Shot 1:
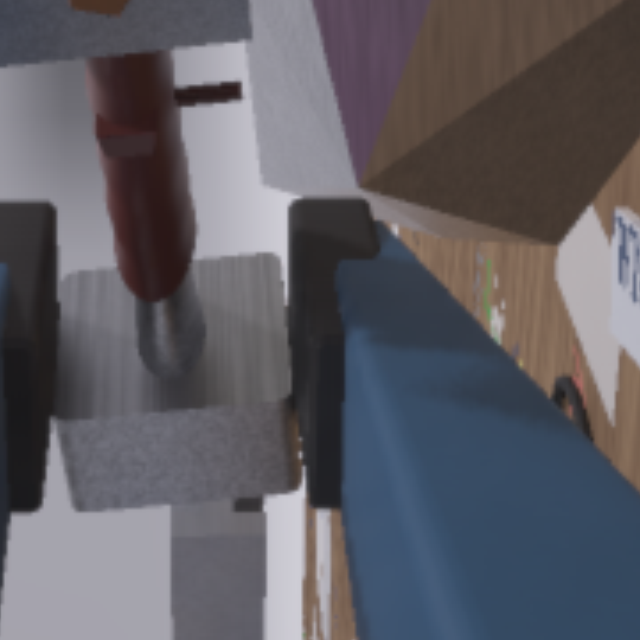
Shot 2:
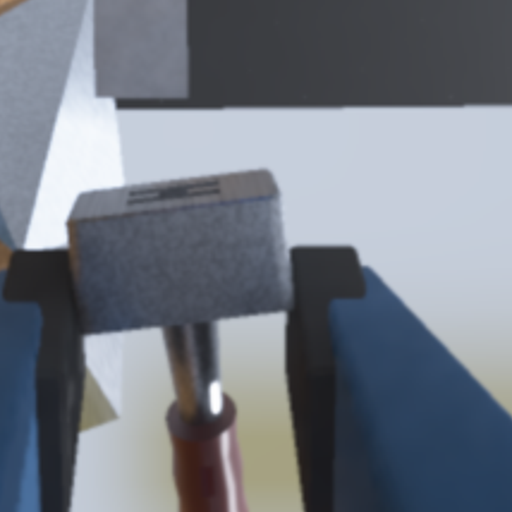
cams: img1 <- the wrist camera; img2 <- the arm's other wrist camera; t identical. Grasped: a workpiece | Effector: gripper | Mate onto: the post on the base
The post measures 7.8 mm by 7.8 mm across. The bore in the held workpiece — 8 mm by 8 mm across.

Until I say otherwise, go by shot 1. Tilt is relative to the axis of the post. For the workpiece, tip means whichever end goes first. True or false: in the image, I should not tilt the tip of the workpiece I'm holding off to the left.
False

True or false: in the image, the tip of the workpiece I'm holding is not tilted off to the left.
True

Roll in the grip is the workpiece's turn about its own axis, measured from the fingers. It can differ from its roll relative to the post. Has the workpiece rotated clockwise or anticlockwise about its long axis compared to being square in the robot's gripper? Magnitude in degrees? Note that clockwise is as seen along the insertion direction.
0°

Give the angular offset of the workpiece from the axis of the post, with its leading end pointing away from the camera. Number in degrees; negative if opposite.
0

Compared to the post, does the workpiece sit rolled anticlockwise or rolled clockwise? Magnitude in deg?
0°
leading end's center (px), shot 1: [185, 425]
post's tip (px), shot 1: [217, 501]
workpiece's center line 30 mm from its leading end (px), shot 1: [136, 113]
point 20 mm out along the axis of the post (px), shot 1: [218, 310]
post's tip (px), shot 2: [142, 94]
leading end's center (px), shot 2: [173, 192]
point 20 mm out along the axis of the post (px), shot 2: [144, 323]
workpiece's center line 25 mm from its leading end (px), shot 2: [208, 472]
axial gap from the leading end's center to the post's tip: 8.5 mm
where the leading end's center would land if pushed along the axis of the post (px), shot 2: [172, 94]
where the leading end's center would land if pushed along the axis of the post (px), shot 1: [186, 503]
